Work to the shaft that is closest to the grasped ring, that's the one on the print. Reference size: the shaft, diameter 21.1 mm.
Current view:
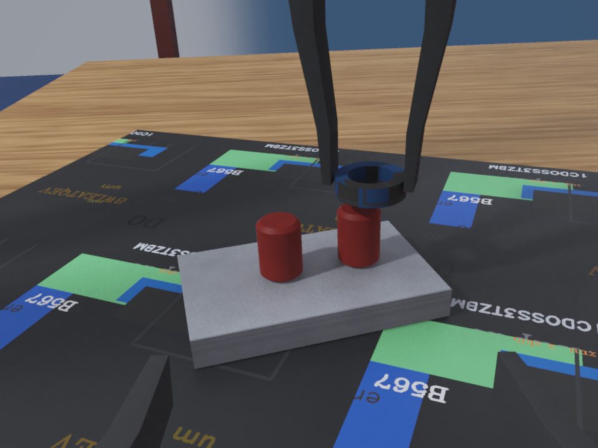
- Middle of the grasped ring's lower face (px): (370, 193)
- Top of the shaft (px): (358, 207)
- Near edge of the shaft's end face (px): (358, 215)
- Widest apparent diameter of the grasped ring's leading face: 71 px
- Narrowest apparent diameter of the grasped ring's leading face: 29 px
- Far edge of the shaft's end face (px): (359, 199)
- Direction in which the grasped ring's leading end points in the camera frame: [0.04, 0.89, 0.46]
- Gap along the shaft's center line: 8 mm
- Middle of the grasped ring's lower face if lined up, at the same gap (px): (359, 192)
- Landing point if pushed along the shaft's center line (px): (370, 208)
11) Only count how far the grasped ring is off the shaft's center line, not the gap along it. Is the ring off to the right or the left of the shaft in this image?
The right
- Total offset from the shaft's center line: 5 mm
